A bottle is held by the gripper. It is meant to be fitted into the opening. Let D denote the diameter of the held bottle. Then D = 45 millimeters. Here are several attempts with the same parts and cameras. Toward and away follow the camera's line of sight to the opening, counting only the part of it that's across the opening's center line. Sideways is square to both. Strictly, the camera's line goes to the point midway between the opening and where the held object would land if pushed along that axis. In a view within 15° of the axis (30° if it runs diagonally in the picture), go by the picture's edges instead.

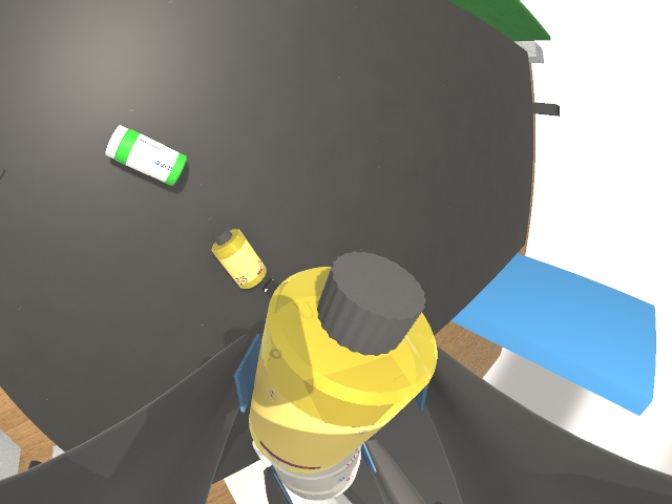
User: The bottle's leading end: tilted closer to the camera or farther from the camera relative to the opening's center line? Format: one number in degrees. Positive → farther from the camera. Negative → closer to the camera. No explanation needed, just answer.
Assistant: 4
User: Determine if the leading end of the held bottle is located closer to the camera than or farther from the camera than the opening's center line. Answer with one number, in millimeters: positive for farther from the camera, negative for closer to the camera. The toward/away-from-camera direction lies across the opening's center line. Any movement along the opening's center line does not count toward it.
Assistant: -2.9
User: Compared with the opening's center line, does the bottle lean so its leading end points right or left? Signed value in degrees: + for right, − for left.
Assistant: -16
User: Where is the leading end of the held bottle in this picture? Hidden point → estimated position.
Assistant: [302, 424]
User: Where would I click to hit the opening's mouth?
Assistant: [311, 431]
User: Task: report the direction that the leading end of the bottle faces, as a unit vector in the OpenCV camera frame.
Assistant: [-0.29, 0.79, 0.54]

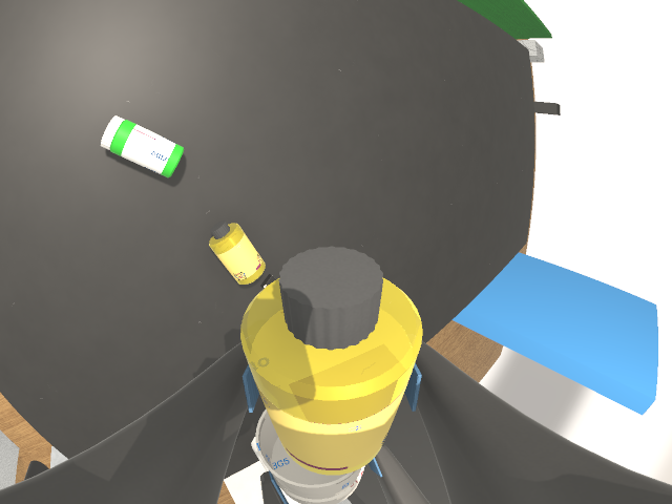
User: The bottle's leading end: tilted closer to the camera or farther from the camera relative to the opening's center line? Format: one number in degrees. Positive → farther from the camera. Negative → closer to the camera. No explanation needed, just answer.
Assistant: 0
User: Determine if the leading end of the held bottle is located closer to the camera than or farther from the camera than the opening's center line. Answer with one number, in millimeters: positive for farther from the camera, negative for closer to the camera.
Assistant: 1.2
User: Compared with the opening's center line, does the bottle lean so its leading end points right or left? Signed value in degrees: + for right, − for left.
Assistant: 0
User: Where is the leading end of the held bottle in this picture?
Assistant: [332, 427]
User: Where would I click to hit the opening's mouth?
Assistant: [312, 434]
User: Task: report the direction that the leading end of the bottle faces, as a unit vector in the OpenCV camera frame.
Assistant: [0.00, 0.83, 0.56]

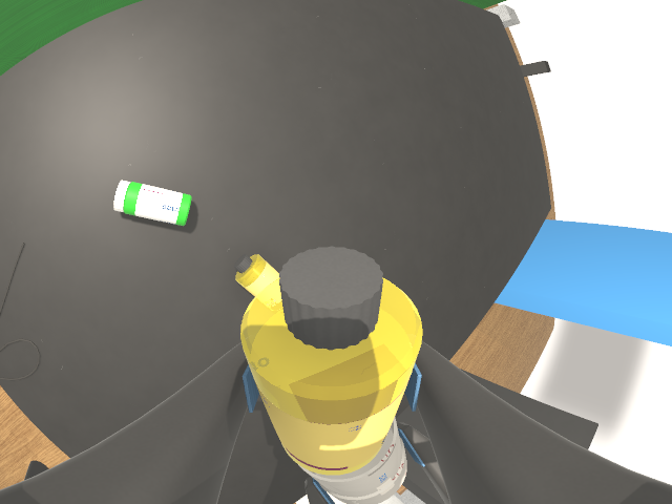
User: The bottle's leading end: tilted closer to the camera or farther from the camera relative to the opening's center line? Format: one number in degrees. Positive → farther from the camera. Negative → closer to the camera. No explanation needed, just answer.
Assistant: 9
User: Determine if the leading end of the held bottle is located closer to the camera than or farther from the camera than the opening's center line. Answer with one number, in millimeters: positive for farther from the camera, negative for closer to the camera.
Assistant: -0.4
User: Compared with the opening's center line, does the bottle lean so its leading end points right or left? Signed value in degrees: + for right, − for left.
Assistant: -12
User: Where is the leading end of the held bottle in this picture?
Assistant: [332, 427]
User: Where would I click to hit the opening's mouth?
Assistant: [341, 431]
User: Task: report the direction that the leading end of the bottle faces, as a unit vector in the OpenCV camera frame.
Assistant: [0.00, 0.83, 0.56]
